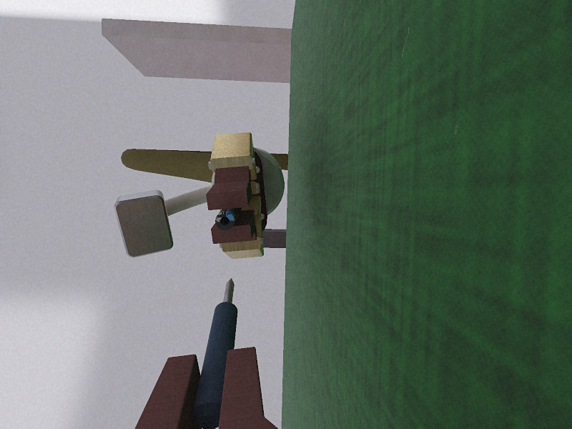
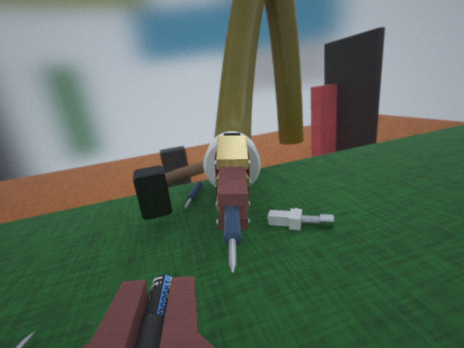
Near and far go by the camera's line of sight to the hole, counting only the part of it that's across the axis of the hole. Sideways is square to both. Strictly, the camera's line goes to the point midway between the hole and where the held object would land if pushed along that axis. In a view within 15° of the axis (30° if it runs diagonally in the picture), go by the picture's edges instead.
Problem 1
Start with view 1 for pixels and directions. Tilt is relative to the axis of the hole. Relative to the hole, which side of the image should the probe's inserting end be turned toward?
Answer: Right
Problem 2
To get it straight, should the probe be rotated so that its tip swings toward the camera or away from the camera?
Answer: Away from the camera
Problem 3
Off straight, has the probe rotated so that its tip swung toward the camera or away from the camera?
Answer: Toward the camera
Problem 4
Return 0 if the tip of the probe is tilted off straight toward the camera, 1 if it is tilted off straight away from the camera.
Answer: 0
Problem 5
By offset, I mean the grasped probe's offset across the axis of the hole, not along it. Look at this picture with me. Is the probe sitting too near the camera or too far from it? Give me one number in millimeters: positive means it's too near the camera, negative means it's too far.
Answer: -25.0 mm
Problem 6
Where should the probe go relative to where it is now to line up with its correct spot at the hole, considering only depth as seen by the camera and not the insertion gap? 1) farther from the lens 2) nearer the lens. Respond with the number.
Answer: 2
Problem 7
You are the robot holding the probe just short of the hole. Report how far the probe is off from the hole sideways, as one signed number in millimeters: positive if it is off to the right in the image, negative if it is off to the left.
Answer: +13.5 mm
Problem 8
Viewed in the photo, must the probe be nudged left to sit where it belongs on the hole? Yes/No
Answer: Yes
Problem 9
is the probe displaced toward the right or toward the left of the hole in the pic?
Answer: toward the right
